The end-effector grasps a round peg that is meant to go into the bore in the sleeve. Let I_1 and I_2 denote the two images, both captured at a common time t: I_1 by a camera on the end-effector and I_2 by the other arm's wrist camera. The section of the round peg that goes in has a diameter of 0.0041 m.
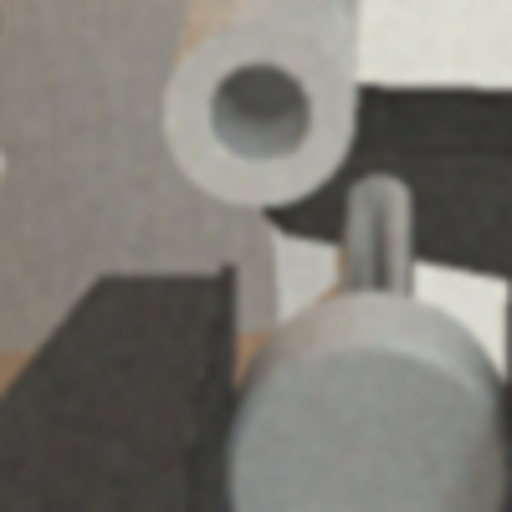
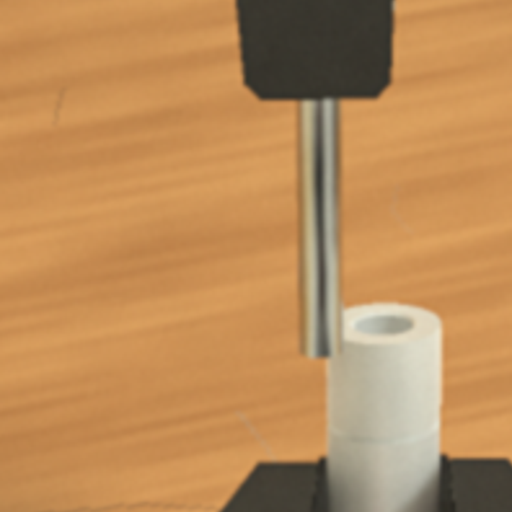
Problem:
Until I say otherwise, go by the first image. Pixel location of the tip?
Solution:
(378, 210)

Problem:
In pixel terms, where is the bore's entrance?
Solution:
(258, 114)

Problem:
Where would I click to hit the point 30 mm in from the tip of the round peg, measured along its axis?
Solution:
(371, 411)

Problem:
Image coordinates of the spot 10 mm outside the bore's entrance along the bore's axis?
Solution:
(249, 168)

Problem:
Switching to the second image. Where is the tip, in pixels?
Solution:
(321, 349)

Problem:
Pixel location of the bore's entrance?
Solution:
(383, 323)

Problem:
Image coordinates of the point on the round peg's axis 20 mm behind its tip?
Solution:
(319, 139)

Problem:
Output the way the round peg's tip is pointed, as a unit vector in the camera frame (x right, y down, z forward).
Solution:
[-0.02, 0.98, 0.21]

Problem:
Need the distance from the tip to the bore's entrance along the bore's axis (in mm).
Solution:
0.2 mm

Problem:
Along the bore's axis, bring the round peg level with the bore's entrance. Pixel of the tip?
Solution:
(321, 351)

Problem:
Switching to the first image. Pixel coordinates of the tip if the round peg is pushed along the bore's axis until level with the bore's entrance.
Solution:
(378, 209)

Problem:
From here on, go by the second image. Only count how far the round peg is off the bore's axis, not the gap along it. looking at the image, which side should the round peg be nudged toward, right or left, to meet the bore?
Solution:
right

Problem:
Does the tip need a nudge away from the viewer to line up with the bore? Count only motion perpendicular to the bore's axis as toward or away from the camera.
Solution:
yes

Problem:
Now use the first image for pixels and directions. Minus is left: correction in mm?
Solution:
-7.5 mm

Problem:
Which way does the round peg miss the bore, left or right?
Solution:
right
